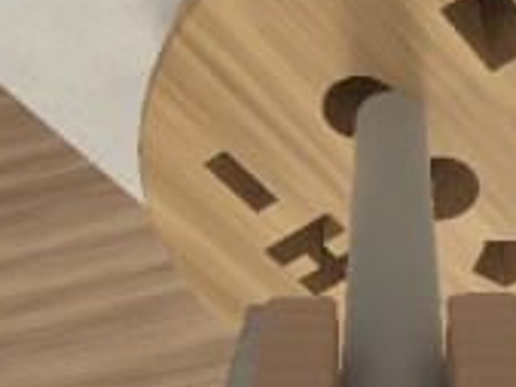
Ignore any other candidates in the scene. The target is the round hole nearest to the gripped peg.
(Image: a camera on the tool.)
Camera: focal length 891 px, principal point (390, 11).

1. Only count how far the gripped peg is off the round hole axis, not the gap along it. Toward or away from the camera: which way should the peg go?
Toward the camera
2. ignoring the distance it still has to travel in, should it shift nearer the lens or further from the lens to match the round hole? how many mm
nearer the lens, 3 mm
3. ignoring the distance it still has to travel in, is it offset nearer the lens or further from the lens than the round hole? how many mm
further from the lens, 3 mm
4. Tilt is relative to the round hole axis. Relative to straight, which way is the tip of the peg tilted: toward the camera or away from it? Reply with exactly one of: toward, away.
away
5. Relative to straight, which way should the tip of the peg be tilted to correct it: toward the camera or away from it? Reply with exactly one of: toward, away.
toward
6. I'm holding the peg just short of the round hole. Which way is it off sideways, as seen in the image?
Right.
